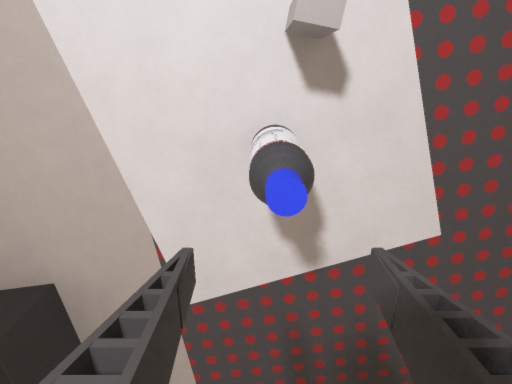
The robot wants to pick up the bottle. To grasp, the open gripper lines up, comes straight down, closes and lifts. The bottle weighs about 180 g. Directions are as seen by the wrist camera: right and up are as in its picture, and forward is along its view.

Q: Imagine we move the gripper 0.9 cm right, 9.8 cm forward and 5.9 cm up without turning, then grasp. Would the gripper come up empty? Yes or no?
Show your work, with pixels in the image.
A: Open fingertips: (235, 148) and (331, 148)
Their height above the table: 12.5 cm
Way in: clear.
Between the pads: nothing. They close 0.8 cm to the side of it.
Answer: Yes
